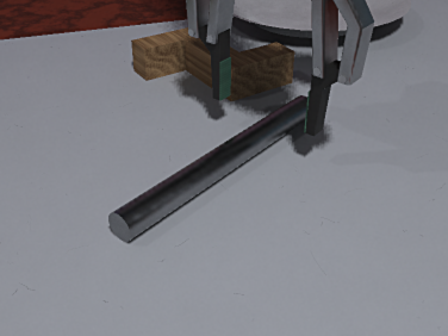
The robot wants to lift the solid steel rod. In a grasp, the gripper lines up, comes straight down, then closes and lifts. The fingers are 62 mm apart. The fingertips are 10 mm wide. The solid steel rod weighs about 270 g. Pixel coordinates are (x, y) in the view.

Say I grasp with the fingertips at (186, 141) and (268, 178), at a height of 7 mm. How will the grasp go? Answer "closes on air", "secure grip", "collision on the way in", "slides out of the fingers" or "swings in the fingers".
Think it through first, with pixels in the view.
Way in: clear.
The fingers overlap it by 9 mm from their tips.
Width at the pads: 16 mm
Once gripped, the pads press on it head-on.
Weight: about 270 g
Center of mass: (226, 157), 0 mm horizontally from the middle of where it's gripped
The pads can hold that.
Answer: secure grip
